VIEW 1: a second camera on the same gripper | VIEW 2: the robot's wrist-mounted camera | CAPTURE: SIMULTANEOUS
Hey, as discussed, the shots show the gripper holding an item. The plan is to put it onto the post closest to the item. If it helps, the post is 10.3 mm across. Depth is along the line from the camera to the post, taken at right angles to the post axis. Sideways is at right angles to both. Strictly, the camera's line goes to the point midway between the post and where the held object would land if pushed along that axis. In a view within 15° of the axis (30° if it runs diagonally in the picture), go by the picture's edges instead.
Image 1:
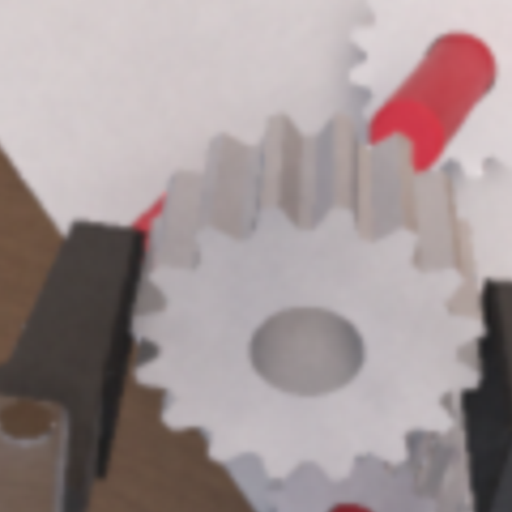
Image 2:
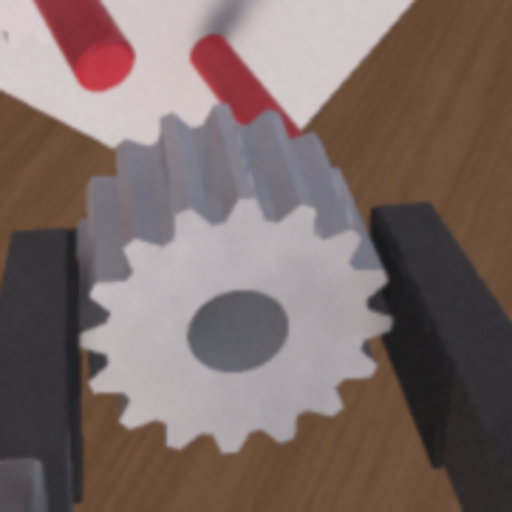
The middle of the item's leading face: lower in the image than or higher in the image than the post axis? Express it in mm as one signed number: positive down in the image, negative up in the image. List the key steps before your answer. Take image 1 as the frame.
Leading end at (310, 250), post at (404, 139)
Gap along the axis ≈ 34.7 mm
Pushed straight on, it lands at (395, 143)
Its miss has a component of 4.5 px down in the image
Scale that way ≈ 7.22 px/mm
Offset = 4.5 / 7.22 = 0.6 mm
Final answer: 0.6
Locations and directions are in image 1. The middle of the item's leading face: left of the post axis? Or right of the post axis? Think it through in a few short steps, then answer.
Leading end at (310, 250), post at (404, 139)
Gap along the axis ≈ 34.7 mm
Pushed straight on, it lands at (395, 143)
Its miss has a component of 9.1 px left
Scale that way ≈ 7.5 px/mm
Offset = 9.1 / 7.5 = 1.2 mm
Final answer: Left
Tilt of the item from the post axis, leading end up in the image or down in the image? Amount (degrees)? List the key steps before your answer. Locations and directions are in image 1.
Leading end at (310, 250)
10 mm back along its center line: (308, 307)
If it were straight, that would be at (279, 290)
The difference has a component of 15.2 px down in the image
At about 8.71 px/mm, that's 15.2 / 8.71 = 1.7 mm
Its rear end leans asin(1.7 / 10) = 10° that way, so its leading end points up in the image
Final answer: Up, 10°
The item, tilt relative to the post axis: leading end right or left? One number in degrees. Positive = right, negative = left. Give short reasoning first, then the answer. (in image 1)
Leading end at (310, 250)
10 mm back along its center line: (308, 307)
If it were straight, that would be at (279, 290)
The difference has a component of 27.5 px right
At about 9.34 px/mm, that's 27.5 / 9.34 = 2.9 mm
Its rear end leans asin(2.9 / 10) = 17° that way, so its leading end points left
Final answer: -17
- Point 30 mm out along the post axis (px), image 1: (334, 230)
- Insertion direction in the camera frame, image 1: [0.32, -0.38, 0.87]
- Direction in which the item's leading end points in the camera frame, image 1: [0.03, -0.55, 0.83]
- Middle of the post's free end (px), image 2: (107, 68)
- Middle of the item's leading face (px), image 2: (214, 222)
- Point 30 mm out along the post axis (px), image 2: (190, 203)
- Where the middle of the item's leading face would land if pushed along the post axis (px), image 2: (114, 62)
